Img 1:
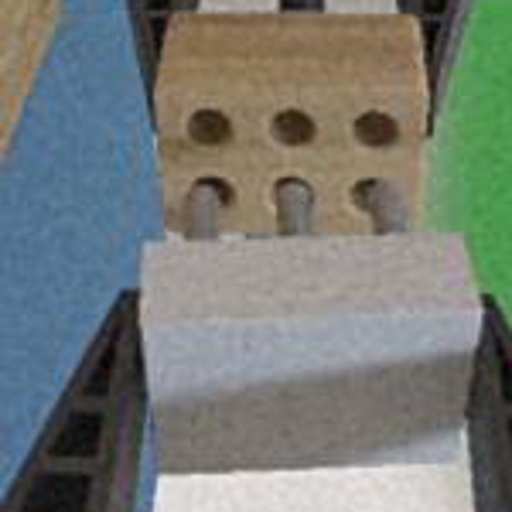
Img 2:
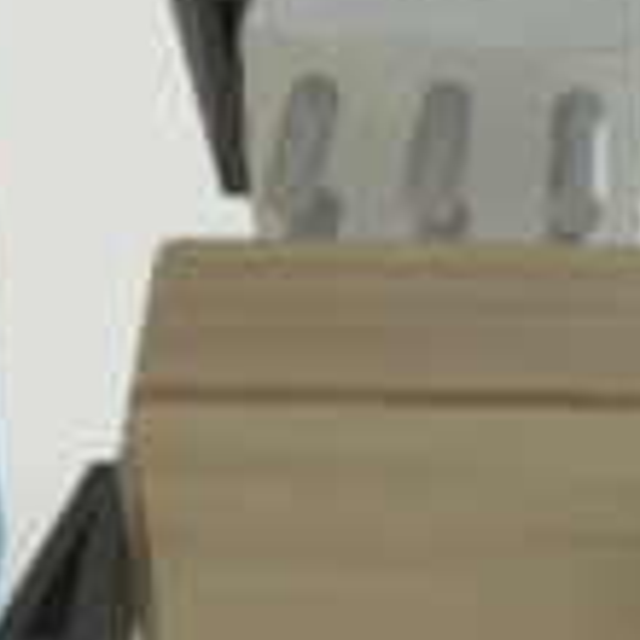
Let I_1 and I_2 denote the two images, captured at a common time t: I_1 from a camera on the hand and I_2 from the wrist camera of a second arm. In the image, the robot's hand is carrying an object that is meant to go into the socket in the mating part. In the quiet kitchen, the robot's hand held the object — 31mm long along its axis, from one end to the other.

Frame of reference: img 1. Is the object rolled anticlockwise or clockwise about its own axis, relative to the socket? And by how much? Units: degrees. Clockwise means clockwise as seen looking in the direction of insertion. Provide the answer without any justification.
Clockwise, 1 degree

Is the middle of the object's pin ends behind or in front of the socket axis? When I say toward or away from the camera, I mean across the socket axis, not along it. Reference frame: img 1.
In front

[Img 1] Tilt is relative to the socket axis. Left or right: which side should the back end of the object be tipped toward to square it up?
Left

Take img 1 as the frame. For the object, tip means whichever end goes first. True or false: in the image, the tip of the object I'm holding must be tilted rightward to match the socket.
True
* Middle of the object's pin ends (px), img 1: [292, 233]
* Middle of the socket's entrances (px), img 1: [290, 164]
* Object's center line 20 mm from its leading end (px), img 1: [303, 335]
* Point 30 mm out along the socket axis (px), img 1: [285, 301]
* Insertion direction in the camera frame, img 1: [-0.02, -0.70, 0.72]
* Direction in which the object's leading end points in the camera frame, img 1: [-0.11, -0.68, 0.73]
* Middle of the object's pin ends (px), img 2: [429, 260]
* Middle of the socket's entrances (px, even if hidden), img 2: [418, 380]
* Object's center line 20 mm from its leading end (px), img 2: [449, 139]
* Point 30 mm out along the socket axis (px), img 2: [422, 166]
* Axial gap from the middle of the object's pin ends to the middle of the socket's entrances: 20.0 mm
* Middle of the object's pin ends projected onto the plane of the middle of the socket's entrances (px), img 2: [428, 411]
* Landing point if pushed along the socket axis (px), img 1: [295, 147]
